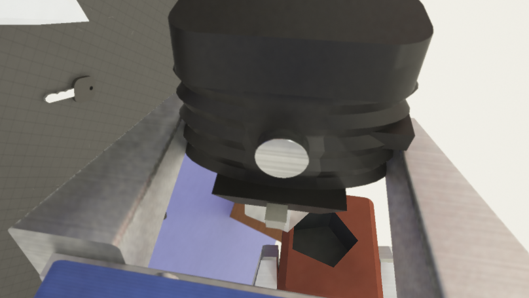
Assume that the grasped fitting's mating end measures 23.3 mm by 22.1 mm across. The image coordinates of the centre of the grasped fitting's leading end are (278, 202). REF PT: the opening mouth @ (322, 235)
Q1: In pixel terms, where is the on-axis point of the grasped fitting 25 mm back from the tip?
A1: (283, 144)

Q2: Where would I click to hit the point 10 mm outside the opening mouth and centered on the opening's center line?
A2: (326, 219)

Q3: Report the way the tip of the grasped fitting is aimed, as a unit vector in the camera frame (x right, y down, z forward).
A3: [0.03, 0.75, 0.66]

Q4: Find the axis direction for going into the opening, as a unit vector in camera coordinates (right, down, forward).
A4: [0.01, 0.72, 0.69]

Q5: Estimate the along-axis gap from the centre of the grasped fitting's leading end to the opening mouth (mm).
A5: 25.1

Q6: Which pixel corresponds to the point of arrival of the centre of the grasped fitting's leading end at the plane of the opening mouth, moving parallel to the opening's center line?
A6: (273, 244)

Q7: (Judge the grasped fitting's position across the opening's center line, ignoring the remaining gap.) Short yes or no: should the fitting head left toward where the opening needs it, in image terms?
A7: No

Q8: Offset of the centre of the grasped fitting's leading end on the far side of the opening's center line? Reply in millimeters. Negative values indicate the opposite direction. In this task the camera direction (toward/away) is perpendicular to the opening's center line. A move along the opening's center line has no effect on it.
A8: -8.7

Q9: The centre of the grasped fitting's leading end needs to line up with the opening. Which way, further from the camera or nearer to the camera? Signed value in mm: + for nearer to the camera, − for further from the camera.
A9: -8.7

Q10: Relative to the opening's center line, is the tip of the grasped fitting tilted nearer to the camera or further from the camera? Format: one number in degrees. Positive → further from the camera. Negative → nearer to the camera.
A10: -2

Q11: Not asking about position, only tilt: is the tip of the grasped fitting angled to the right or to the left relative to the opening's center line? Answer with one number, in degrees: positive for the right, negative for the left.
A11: +1

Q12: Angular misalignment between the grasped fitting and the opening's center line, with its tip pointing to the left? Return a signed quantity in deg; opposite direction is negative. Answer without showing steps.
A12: -1
